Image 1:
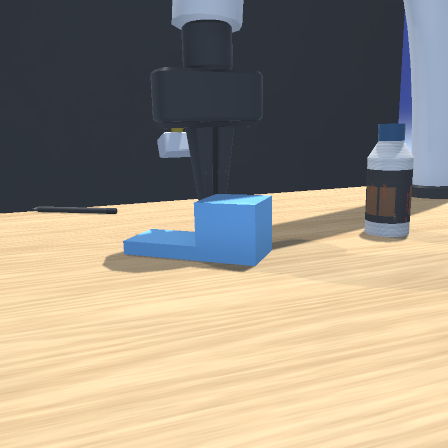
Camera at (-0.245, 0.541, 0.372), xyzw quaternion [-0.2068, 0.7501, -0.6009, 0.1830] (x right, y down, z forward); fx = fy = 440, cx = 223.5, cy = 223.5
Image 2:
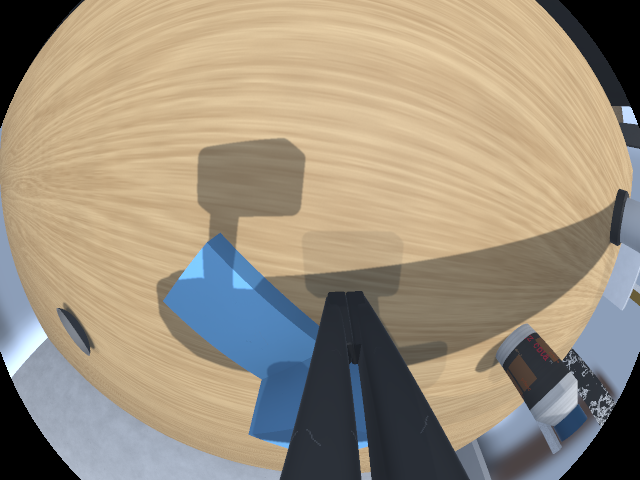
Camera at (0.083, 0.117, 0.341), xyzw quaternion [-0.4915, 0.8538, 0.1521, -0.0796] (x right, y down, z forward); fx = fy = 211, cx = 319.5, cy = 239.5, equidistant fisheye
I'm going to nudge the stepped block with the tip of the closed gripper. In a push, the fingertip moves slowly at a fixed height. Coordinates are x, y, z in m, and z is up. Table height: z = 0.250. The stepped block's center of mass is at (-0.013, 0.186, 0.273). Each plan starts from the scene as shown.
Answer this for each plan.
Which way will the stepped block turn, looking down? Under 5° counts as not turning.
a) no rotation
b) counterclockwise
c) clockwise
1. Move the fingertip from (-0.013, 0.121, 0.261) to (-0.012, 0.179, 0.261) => a
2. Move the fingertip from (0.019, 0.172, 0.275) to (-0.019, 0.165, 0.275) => c
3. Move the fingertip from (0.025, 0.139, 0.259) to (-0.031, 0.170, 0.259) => c
